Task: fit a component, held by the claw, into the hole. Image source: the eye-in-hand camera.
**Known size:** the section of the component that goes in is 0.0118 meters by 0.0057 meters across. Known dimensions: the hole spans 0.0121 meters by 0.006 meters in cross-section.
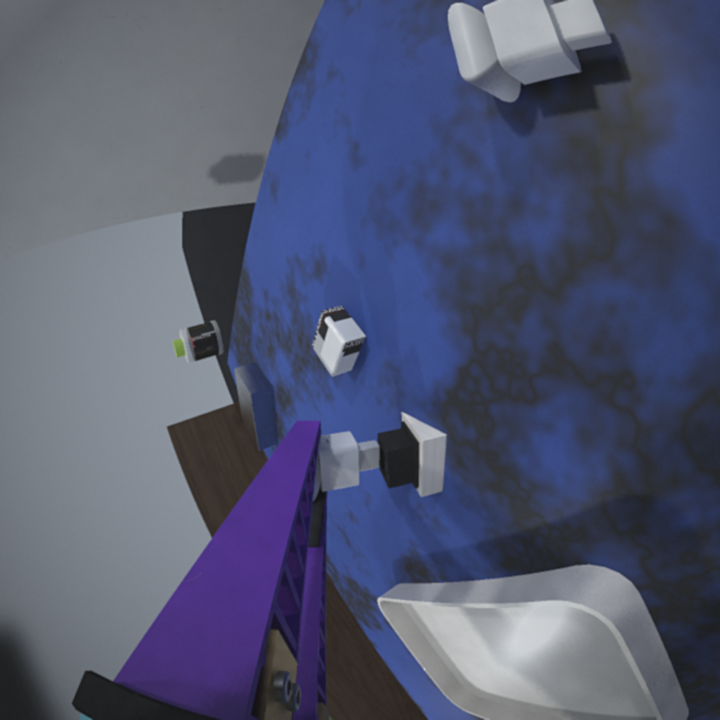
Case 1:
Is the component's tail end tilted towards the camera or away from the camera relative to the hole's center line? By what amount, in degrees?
6.1 deg towards
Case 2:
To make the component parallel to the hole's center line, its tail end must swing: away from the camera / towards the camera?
Away
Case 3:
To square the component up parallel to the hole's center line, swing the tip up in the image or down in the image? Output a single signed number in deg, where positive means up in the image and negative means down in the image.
1.1
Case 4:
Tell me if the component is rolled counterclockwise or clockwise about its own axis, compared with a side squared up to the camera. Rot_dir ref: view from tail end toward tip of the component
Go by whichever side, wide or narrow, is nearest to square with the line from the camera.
Clockwise
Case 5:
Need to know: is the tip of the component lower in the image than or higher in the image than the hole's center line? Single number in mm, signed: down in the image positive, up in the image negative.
-3.6
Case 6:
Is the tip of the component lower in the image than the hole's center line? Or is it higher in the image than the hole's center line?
Higher
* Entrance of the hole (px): (382, 461)
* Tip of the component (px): (377, 453)
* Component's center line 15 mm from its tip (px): (342, 460)
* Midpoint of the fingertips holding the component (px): (312, 457)
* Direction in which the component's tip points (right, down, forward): [0.95, -0.10, 0.28]
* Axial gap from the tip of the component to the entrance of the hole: 1.2 mm
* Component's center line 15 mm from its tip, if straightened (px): (342, 461)
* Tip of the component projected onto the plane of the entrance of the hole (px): (379, 453)
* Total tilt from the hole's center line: 6.2 deg
